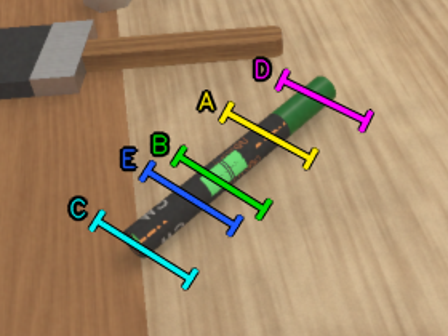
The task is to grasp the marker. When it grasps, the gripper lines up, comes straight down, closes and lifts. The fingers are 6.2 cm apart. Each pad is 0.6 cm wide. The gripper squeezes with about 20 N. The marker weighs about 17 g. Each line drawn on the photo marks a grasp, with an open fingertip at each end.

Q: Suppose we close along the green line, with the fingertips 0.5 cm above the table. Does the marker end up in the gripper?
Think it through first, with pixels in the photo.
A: Open fingertips: (178, 156) and (264, 209)
Way in: clear.
The fingers overlap it by 1.1 cm from their tips.
Width at the pads: 1.5 cm
Once gripped, the pads press on it head-on.
Weight: about 17 g
Center of mass: (240, 157), 1.7 cm horizontally from the middle of where it's gripped
The pads can hold that.
Answer: Yes
